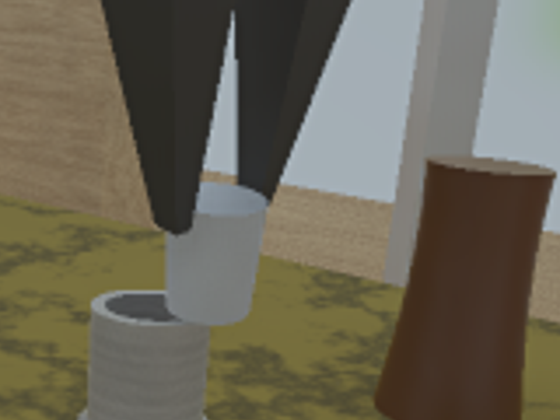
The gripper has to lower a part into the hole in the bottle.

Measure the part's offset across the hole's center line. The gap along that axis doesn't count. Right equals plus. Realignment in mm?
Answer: -12.8 mm
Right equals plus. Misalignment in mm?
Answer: 12.8 mm
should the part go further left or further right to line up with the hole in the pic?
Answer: further left
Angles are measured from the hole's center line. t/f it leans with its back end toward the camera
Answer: true
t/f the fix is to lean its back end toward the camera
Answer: false
